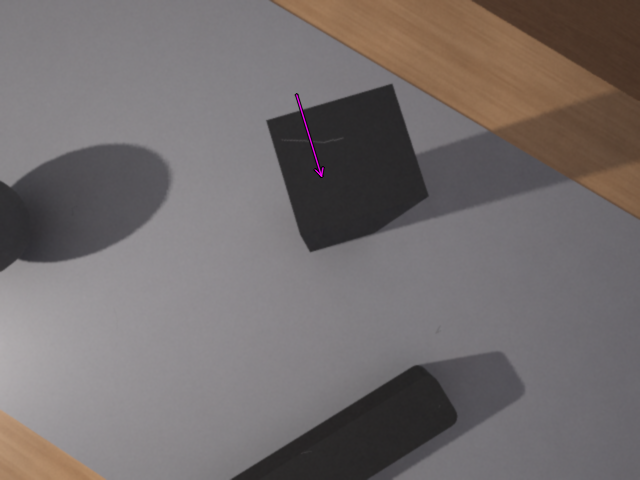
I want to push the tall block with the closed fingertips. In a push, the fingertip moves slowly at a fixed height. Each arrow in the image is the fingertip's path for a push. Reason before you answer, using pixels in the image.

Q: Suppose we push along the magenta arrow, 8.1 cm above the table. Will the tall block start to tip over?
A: Center of mass: (338, 195)
Path: (296, 94) to (321, 176)
The push is 8.1 cm up, and the edge of the base is 1.8 cm past the center of mass.
Tipping takes table friction over about 0.2, and most tables have more.
Answer: Yes
